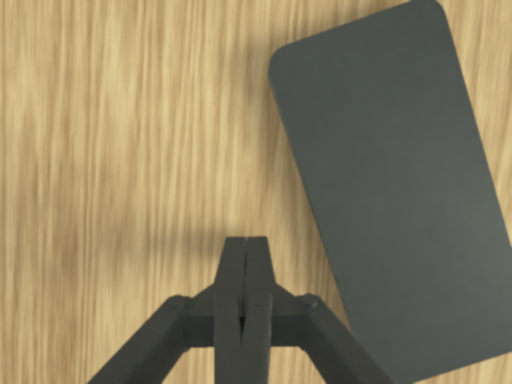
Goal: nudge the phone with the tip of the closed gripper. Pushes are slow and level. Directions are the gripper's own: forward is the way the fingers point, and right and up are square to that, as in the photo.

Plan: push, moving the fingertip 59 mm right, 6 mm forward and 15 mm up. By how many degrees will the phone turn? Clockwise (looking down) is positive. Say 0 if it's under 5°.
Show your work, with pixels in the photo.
The push goes from [246, 250] to [384, 210].
In the photo, it goes mostly right.
The center of mass is at [400, 202].
The push's line passes through the center of mass.
Pushing right, through the center of mass, slides it with almost no turn.
Answer: 0
